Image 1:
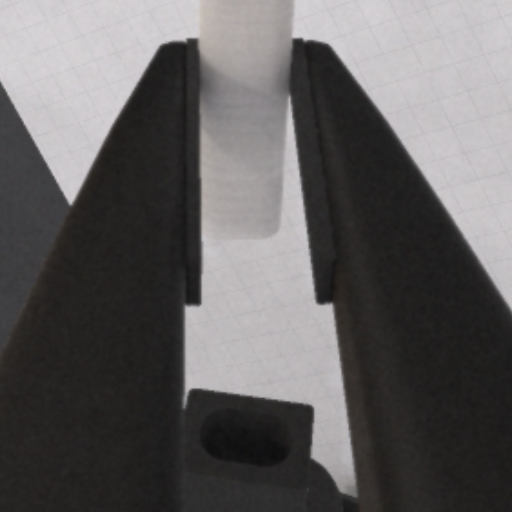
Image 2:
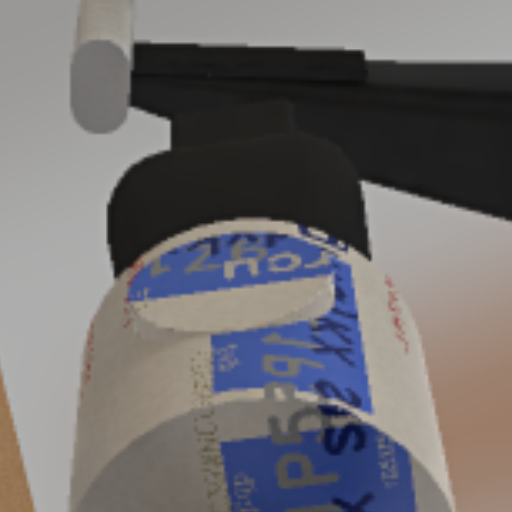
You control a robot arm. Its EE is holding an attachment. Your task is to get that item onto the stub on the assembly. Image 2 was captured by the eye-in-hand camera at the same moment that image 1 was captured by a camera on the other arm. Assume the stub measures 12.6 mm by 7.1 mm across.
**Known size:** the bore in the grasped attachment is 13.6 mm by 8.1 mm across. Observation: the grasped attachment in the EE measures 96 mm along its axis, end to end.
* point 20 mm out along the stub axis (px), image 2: [92, 154]
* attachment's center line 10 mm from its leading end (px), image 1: [243, 480]
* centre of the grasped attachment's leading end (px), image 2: [242, 182]
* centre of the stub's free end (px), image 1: [239, 221]
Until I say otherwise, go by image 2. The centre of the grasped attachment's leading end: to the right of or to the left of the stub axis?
right
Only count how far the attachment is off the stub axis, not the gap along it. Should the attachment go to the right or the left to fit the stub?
It should go to the left.
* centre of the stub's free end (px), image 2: [99, 87]
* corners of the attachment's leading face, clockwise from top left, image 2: [169, 113], [291, 96], [312, 248], [195, 265]
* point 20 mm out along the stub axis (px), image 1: [235, 315]
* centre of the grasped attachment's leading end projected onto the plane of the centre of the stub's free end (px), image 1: [251, 317]
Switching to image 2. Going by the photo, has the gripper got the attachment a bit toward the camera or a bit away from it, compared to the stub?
A bit away from the camera, 0.8 mm.
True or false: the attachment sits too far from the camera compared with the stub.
True
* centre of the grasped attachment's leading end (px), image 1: [245, 436]
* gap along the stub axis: 24.8 mm
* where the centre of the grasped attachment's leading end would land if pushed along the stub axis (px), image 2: [237, 97]
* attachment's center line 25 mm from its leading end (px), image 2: [248, 287]
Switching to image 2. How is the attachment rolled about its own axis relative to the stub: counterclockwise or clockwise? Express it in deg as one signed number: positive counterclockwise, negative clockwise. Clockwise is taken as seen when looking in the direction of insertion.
+10
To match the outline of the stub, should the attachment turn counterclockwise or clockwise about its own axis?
clockwise
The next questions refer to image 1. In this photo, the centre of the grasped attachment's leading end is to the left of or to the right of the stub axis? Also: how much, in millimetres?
2.2 mm right
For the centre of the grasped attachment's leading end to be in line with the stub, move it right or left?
left
